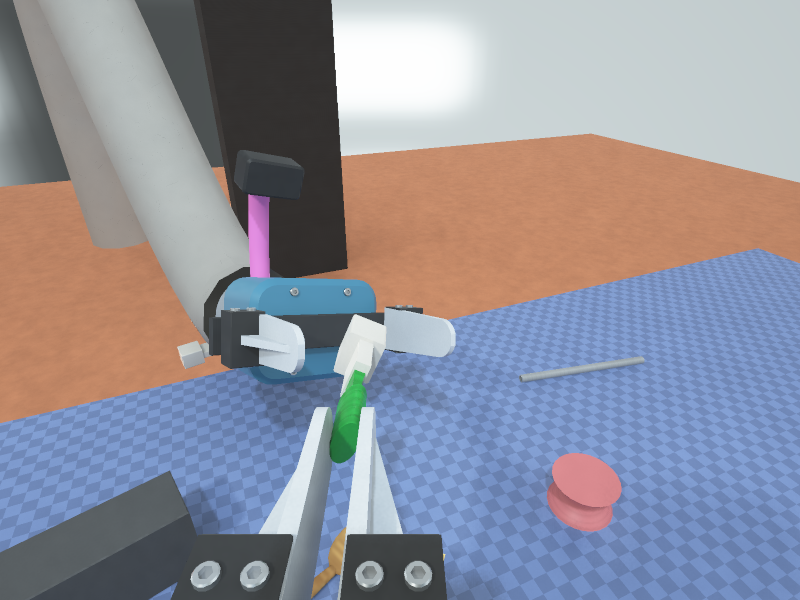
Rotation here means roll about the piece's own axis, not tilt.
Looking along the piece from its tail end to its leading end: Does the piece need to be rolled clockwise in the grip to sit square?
no
